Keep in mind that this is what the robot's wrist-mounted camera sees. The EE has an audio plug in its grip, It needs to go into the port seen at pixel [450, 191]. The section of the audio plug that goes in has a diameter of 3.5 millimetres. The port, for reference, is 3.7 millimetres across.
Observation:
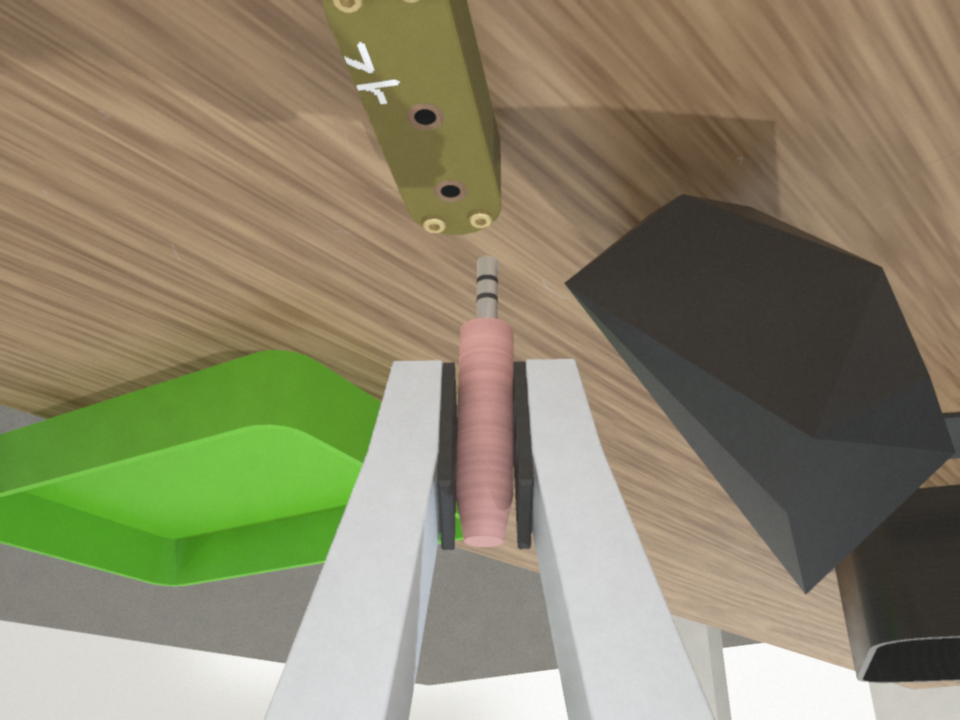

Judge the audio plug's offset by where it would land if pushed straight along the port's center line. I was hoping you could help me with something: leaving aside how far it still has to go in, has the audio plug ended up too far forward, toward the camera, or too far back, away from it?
forward
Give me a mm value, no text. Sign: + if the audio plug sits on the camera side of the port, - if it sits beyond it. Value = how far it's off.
4.8
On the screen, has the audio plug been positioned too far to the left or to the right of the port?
It has been positioned too far to the right.
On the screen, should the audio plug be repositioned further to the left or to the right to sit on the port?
It should be repositioned further to the left.
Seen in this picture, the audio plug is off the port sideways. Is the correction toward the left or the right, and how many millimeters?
Toward the left, 6.6 mm
